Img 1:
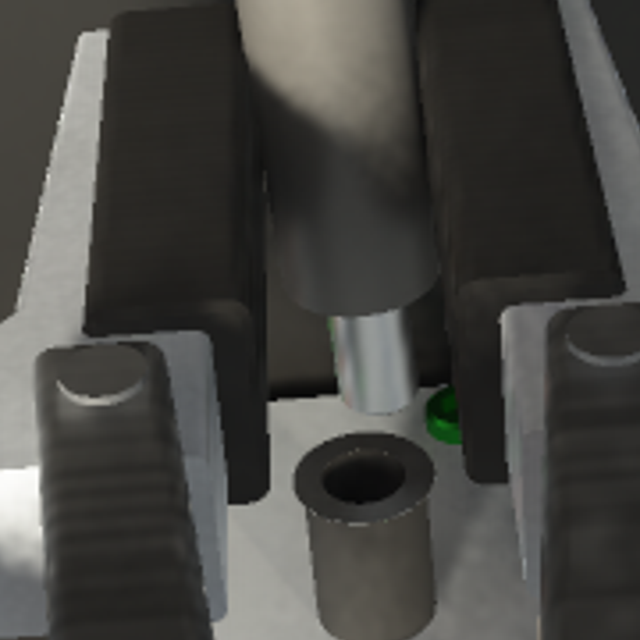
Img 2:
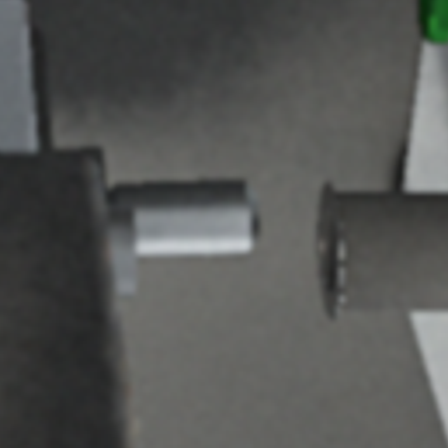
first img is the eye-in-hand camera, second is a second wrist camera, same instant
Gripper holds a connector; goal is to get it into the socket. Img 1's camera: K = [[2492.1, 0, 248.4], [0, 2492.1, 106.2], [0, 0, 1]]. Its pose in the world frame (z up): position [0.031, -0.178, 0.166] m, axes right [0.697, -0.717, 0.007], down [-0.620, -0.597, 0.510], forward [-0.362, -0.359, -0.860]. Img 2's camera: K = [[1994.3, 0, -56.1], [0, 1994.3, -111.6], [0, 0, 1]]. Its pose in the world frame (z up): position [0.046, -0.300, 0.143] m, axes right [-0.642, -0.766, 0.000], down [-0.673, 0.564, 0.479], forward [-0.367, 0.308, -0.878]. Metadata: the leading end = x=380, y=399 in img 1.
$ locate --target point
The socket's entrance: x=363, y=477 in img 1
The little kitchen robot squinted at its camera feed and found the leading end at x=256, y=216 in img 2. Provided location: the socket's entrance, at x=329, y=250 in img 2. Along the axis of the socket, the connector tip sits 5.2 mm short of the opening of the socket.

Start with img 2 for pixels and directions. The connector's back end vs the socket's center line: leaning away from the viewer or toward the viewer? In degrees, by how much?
away, 1°

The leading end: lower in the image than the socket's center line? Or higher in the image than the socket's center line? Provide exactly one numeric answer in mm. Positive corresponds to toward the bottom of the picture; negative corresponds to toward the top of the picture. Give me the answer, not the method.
-2

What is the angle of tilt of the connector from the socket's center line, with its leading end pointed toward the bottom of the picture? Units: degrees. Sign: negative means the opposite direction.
-2
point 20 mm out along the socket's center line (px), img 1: x=339, y=240
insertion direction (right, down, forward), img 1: [0.10, 0.86, 0.51]
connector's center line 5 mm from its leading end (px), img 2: x=187, y=218
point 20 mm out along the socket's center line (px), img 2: x=53, y=251
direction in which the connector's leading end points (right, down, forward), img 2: [1.00, -0.03, -0.02]
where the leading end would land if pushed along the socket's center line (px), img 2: x=327, y=215
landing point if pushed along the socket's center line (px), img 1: x=386, y=458

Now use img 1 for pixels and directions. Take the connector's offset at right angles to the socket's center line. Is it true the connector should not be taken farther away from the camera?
Yes

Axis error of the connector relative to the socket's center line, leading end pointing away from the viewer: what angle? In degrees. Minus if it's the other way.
0
